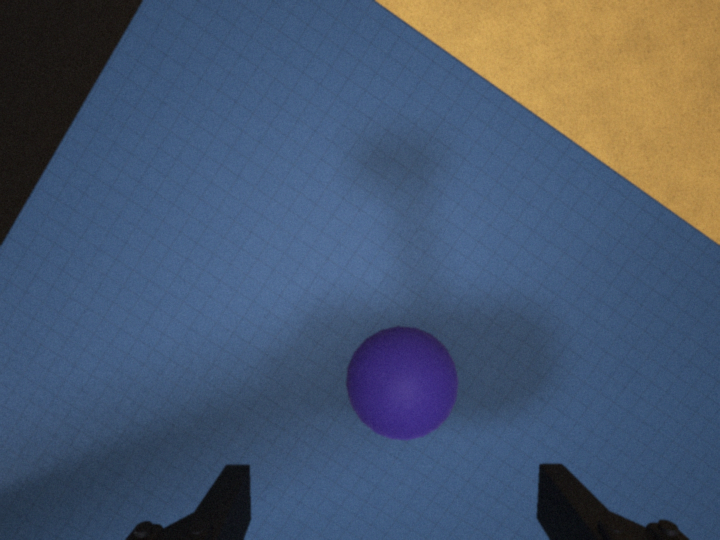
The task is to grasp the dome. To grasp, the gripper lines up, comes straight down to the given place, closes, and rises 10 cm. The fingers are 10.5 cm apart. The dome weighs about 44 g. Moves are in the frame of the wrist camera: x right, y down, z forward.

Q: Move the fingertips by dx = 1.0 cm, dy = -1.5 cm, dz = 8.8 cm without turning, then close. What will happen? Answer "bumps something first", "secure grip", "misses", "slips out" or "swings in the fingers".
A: secure grip
